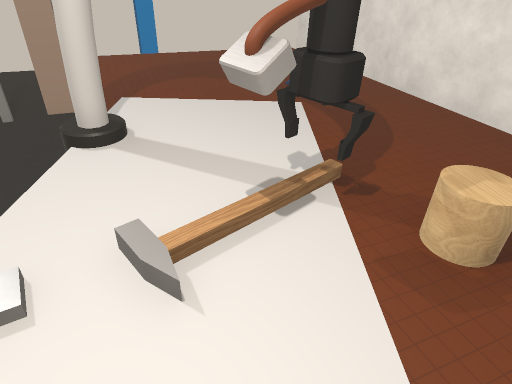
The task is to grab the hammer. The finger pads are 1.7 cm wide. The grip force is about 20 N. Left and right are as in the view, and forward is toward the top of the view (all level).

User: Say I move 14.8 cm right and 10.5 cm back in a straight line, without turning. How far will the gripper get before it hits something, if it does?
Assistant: About 8.5 cm
